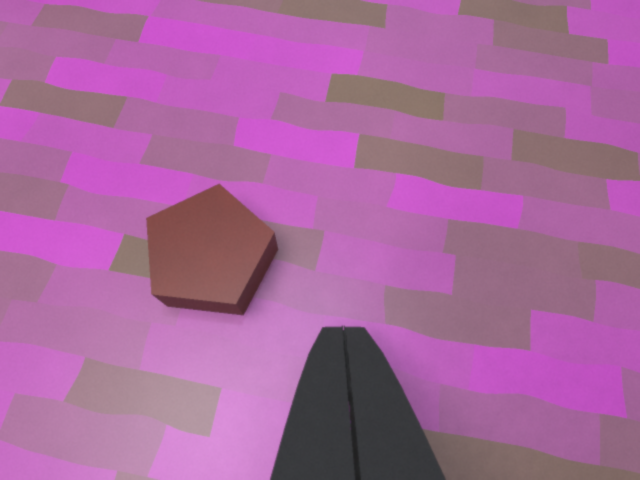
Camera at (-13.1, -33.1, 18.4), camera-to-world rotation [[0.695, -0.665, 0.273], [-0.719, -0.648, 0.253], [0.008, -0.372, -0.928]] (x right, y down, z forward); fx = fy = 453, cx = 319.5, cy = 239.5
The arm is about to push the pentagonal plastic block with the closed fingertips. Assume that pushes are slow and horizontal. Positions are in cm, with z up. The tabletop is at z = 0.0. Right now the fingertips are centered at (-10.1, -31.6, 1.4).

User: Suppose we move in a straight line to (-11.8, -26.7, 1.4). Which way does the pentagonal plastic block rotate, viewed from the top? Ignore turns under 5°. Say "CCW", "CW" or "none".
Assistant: CW
